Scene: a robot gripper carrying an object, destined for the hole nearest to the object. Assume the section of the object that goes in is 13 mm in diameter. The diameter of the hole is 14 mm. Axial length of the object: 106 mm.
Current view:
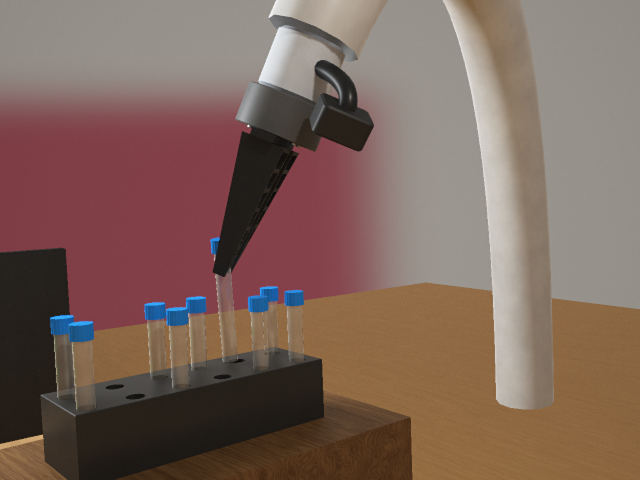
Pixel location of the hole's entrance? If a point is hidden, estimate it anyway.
(236,360)
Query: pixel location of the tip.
(230,360)
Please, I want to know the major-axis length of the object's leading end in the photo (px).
14 px
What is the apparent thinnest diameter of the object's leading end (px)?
5 px
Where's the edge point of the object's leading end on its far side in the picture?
(230,358)
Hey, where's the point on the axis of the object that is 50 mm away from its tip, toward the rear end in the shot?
(225,304)
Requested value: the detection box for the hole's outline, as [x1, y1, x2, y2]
[228, 358, 245, 362]
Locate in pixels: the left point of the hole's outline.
(228,361)
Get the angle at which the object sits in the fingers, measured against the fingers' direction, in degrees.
25.4°
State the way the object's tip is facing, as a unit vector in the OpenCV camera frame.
[0.05, 0.98, 0.20]
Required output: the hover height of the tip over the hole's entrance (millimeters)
1 mm
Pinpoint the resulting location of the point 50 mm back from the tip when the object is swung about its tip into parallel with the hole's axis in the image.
(227,302)
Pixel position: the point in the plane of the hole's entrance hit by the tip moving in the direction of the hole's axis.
(230,361)
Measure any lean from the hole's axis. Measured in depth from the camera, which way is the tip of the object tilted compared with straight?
Away from the camera
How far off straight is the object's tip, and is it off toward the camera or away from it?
7.2°, away from the camera
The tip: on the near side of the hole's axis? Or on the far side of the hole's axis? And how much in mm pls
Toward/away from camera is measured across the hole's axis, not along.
Can't tell exactly from this view: somewhere between 7 mm to the near side and 9 mm to the far side. I'd look again from closer, or from another side.
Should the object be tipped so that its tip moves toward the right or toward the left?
Its tip should move toward the left.
